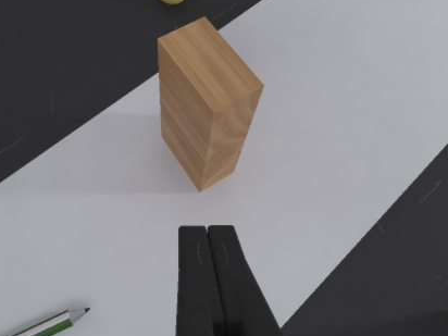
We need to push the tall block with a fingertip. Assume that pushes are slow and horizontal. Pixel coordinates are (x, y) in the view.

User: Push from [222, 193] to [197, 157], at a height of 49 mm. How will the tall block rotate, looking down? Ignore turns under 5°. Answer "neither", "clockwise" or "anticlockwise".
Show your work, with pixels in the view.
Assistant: In the view, it goes mostly up.
The center of mass is at [201, 116]. Projected to the push's height, it's at [200, 124].
The push's line passes left of the center of mass.
Pushing up, left of the center of mass, turns it clockwise.
Answer: clockwise
